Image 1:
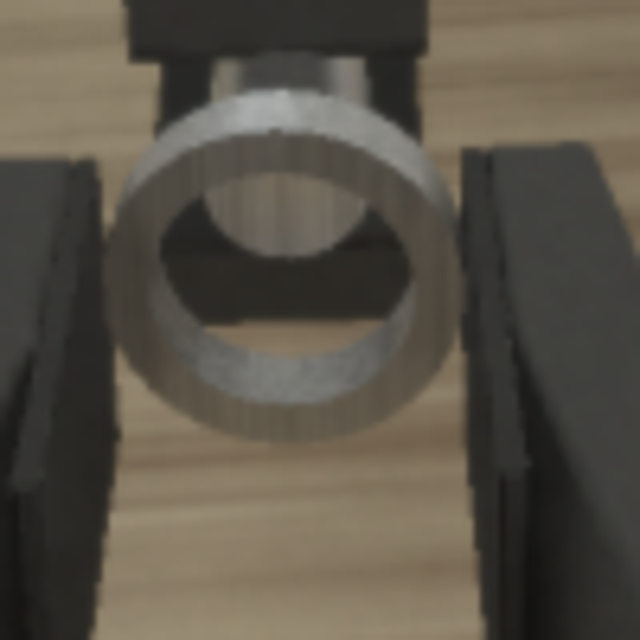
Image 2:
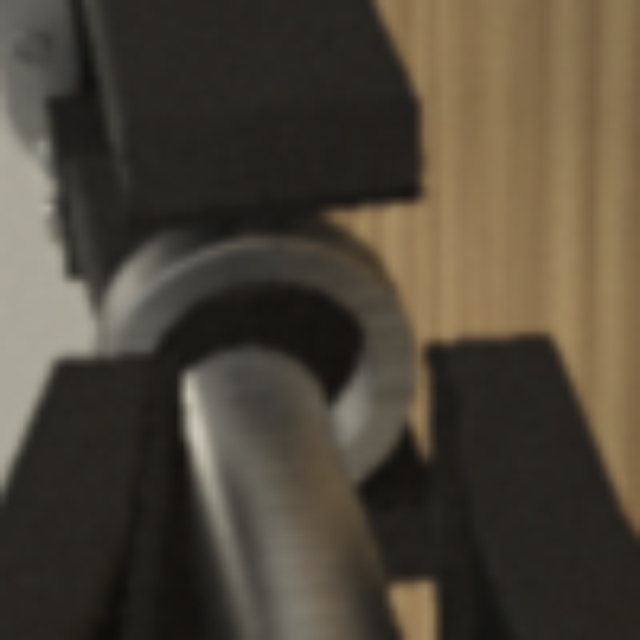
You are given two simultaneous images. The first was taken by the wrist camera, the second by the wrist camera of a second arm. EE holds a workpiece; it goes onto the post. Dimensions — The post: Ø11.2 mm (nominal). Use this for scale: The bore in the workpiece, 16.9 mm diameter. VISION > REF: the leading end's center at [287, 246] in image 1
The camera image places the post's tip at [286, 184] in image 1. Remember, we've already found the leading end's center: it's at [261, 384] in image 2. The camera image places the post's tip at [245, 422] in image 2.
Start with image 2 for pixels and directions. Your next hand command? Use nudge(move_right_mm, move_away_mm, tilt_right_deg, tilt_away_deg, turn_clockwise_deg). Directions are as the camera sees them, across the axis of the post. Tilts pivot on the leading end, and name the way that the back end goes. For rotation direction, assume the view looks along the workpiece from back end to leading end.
nudge(-1.8, -0.4, -1, 3, 0)
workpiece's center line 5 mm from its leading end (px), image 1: [282, 286]
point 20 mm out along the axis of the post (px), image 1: [282, 341]
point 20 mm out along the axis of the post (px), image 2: [211, 298]
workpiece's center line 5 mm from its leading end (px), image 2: [252, 350]
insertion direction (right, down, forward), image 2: [0.16, 0.39, -0.91]
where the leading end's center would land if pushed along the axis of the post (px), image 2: [271, 420]
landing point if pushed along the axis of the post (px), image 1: [288, 208]
